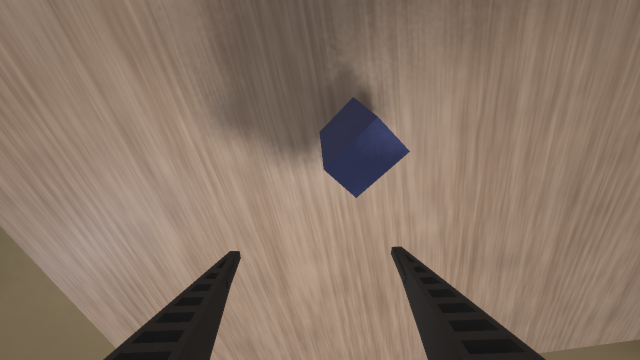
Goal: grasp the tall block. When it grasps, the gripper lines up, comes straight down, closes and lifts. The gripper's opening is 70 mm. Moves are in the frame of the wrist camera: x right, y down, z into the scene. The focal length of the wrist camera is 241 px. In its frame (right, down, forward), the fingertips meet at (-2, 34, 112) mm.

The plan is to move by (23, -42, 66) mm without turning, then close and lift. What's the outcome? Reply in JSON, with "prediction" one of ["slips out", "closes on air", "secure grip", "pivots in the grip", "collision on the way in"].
{"prediction": "slips out"}

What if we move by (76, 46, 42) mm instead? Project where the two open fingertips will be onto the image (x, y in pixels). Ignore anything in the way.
(381, 305) and (490, 302)

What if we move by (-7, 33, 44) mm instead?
(252, 284) and (360, 281)

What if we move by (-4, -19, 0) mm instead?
(232, 213) and (383, 209)

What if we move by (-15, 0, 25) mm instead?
(229, 240) and (352, 236)

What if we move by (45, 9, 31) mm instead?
(333, 254) and (450, 250)

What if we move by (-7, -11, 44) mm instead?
(252, 216) and (360, 214)

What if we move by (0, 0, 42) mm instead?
(262, 233) and (371, 230)

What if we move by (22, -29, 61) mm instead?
(300, 187) and (397, 184)
